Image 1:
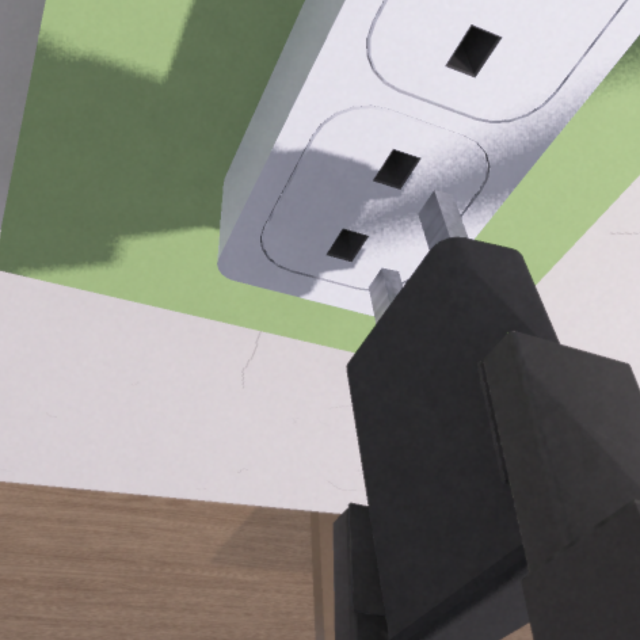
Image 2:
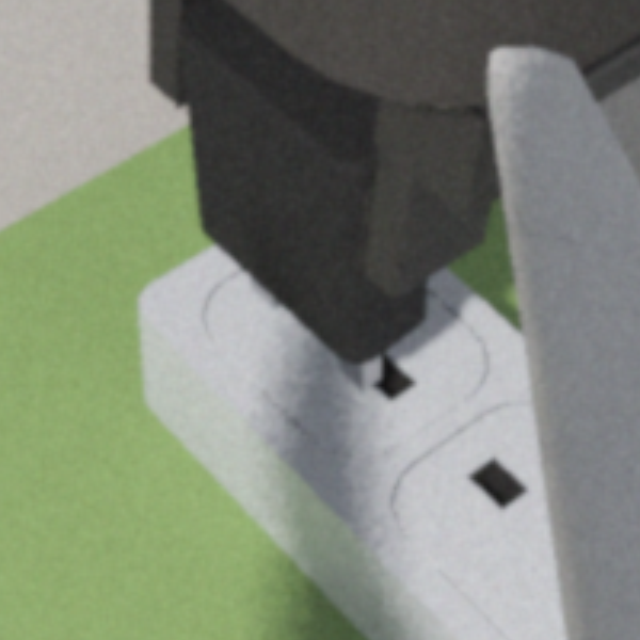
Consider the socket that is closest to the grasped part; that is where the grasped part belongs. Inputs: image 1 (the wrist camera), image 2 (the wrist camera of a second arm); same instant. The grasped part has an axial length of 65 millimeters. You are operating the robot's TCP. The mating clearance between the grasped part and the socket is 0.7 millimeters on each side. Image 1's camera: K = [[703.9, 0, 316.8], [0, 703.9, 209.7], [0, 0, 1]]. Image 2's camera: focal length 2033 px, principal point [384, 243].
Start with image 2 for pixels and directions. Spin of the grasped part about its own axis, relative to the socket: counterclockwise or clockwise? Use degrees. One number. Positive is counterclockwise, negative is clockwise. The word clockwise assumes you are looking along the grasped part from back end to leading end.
1.4
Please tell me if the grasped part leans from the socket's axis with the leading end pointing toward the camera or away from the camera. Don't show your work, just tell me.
away
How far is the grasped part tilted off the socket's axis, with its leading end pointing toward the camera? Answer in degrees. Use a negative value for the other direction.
-2.5
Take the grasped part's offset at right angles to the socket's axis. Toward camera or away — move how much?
5.0 mm away from the camera.
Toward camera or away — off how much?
5.0 mm toward the camera.
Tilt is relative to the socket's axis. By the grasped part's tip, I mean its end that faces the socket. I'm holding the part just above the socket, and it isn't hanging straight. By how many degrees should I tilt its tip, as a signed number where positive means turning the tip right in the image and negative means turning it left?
-2.9°
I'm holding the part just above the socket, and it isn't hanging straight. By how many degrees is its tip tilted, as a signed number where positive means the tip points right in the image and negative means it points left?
2.9°
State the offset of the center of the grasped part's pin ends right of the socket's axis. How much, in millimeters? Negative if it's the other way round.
-5.2
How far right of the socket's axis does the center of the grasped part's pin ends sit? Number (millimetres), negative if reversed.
-5.2
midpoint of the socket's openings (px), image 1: [370, 209]
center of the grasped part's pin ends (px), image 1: [407, 241]
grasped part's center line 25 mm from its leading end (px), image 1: [436, 347]
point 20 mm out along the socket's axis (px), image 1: [382, 284]
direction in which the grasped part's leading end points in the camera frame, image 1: [-0.11, -0.69, 0.72]
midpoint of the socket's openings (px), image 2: [345, 336]
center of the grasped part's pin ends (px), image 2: [314, 334]
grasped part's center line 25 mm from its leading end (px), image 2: [310, 242]
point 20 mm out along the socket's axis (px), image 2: [350, 262]
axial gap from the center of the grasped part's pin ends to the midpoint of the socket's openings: 6.8 mm
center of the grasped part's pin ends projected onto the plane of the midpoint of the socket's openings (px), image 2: [313, 358]
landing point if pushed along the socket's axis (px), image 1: [402, 218]
